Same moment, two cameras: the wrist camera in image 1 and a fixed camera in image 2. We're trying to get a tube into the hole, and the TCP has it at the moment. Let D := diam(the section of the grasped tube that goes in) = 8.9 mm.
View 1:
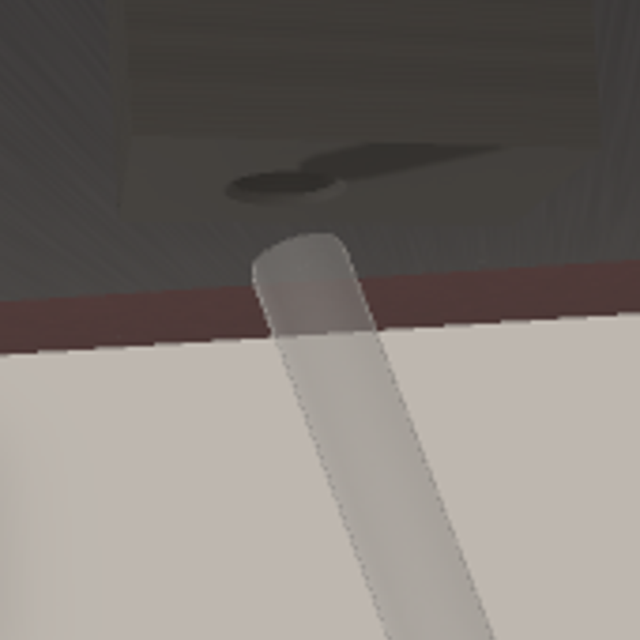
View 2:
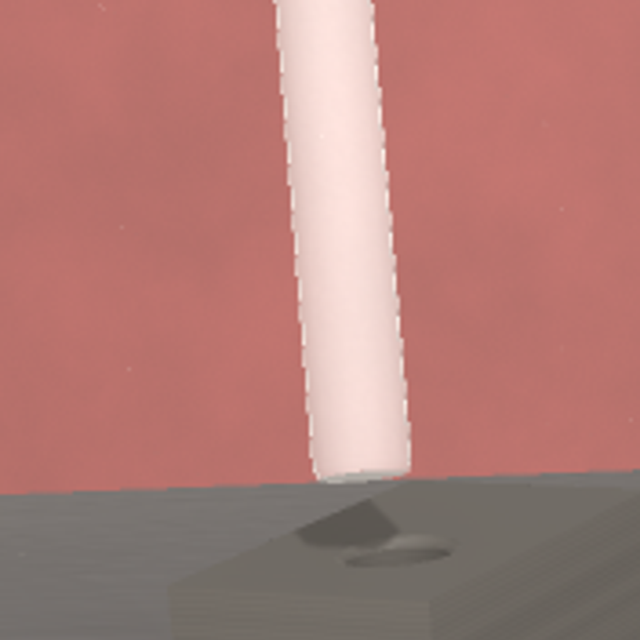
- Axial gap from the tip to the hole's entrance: 7 mm
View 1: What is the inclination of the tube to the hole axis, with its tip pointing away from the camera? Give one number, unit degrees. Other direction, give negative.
+7
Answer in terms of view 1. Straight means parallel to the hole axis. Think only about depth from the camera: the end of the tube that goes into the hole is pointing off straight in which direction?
Away from the camera
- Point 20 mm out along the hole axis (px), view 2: [378, 331]
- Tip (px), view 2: [363, 476]
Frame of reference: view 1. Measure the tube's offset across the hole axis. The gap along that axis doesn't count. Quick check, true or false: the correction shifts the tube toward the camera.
False
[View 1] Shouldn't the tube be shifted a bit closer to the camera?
No
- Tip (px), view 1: [295, 253]
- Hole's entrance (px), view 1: [285, 189]
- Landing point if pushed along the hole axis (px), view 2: [369, 549]
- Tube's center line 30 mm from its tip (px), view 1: [411, 560]
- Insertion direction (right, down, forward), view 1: [-0.06, -1.00, 0.02]
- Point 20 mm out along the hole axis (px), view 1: [298, 404]
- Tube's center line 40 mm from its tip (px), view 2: [327, 47]
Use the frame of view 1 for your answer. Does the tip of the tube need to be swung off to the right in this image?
Yes.
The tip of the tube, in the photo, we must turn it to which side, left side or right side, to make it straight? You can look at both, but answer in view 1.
right
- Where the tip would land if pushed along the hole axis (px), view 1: [290, 180]
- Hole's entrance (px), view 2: [397, 551]
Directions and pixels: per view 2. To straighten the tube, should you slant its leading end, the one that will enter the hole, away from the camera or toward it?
away
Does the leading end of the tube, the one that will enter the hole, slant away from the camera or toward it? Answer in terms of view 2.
toward
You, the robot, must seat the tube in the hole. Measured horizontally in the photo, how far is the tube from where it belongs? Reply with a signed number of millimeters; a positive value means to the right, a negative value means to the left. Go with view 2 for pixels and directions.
-2 mm
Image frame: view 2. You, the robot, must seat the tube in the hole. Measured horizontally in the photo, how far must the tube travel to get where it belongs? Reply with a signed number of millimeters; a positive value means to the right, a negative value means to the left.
+2 mm
